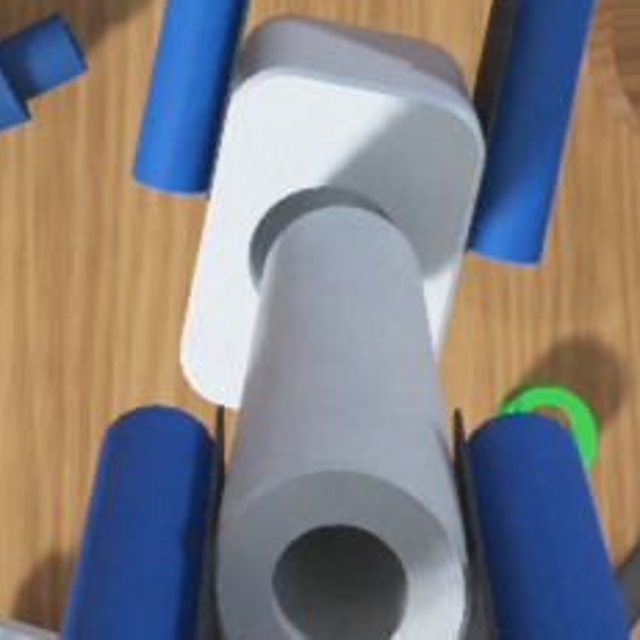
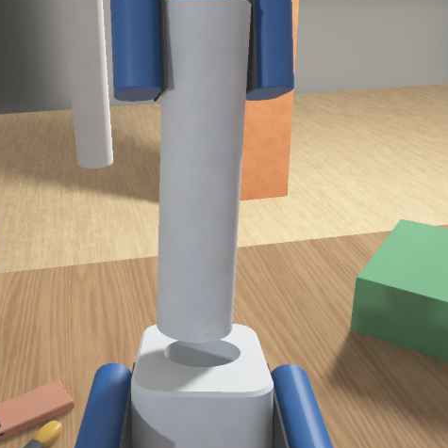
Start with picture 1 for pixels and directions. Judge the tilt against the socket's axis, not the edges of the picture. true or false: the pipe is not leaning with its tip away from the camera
false
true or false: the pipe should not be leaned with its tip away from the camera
true
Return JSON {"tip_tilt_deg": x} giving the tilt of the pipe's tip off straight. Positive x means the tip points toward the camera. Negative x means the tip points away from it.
{"tip_tilt_deg": -6.9}
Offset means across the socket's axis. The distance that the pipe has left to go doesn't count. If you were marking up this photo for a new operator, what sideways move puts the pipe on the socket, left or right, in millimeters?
Left, 2 mm
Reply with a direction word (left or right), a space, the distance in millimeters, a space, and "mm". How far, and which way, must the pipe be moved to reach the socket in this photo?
left 2 mm
